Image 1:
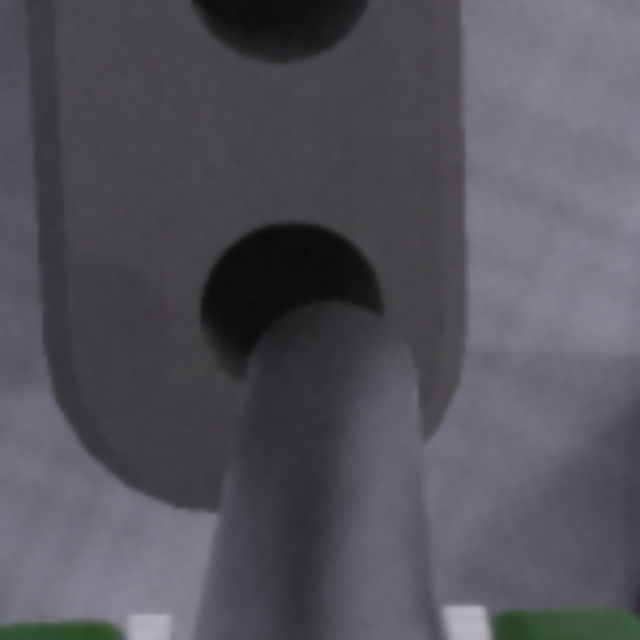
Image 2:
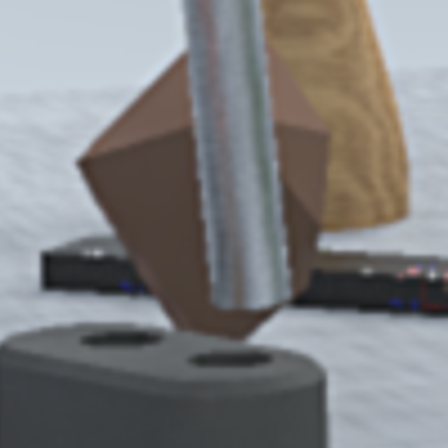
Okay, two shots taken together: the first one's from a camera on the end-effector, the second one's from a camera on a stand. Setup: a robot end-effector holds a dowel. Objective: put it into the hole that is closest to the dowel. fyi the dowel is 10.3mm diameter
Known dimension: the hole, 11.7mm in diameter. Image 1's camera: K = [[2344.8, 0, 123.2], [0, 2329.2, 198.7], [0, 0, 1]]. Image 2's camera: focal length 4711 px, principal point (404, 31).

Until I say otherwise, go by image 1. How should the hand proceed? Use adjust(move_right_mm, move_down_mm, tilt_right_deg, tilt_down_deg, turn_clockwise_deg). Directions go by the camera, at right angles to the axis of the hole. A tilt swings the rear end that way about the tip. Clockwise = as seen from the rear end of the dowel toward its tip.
adjust(-1.8, -2.7, 6, 0, 0)
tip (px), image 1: (331, 383)
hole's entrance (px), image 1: (291, 311)
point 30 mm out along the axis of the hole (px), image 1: (337, 437)
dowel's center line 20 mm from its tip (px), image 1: (326, 476)
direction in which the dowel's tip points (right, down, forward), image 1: [0.10, -0.16, 0.98]
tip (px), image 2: (252, 299)
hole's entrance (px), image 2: (230, 359)
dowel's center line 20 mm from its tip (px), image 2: (236, 153)
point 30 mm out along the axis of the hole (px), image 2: (225, 137)
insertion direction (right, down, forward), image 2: [0.02, 0.99, 0.13]
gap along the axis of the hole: 8.3 mm
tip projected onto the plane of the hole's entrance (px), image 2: (253, 360)
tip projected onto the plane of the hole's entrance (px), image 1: (318, 352)
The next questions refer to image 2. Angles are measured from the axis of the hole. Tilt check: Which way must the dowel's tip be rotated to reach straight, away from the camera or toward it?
The tip must be rotated 3.8° toward the camera.
